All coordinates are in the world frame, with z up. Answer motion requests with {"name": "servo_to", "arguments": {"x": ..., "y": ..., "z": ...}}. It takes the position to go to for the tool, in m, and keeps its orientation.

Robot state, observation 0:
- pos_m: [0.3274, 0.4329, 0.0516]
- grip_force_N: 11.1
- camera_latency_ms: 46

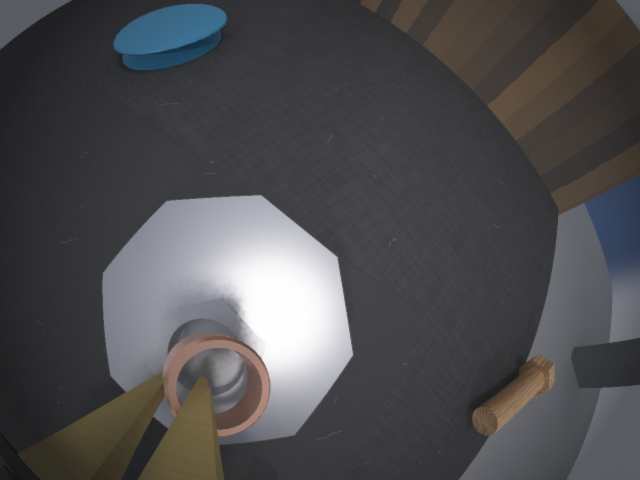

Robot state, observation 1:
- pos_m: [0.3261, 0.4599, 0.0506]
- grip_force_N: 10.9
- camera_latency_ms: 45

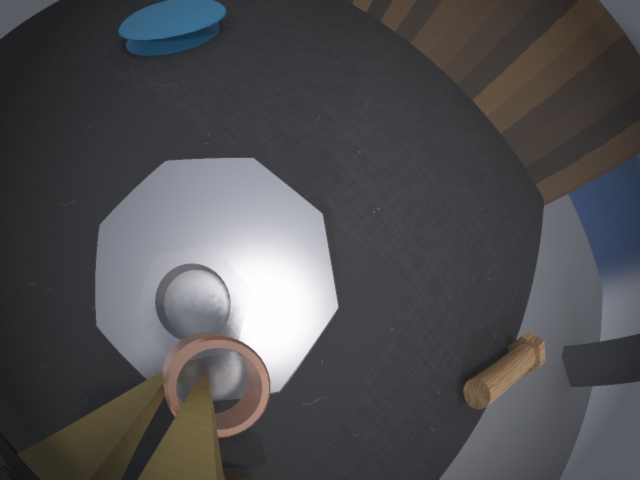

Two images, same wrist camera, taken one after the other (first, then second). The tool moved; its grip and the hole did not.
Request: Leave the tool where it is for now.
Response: {"name": "servo_to", "arguments": {"x": 0.3261, "y": 0.4599, "z": 0.0506}}
